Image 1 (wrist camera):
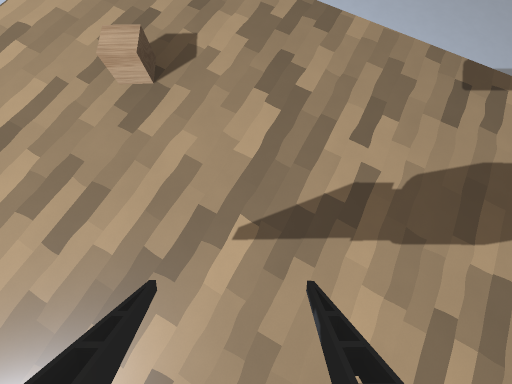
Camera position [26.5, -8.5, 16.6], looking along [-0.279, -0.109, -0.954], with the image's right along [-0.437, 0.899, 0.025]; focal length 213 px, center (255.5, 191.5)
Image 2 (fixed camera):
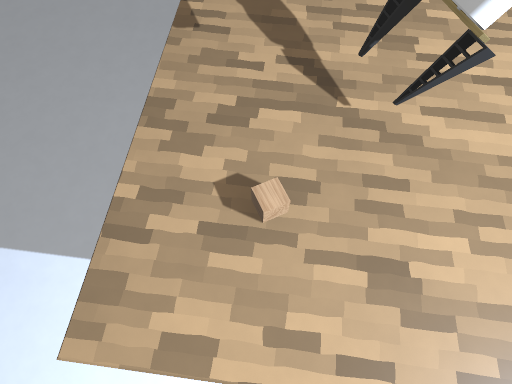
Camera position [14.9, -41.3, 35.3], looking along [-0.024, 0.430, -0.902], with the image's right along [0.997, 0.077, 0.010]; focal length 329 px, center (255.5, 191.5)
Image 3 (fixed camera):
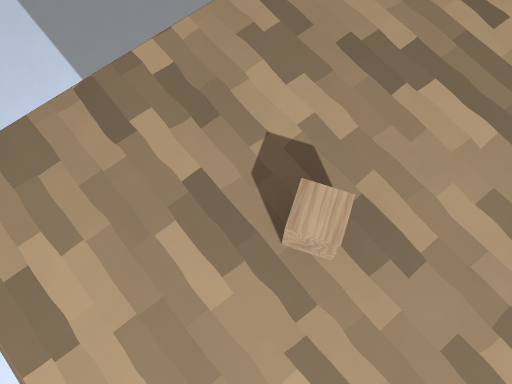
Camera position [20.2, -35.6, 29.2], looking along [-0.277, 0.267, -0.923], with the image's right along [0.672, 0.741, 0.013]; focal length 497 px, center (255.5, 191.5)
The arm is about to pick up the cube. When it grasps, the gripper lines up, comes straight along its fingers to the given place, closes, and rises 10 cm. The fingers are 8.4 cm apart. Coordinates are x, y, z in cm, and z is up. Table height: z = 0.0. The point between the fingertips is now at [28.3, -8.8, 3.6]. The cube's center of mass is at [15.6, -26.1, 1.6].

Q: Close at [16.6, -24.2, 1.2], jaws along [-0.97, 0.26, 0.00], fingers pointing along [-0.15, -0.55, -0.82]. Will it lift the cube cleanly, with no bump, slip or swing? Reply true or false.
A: false
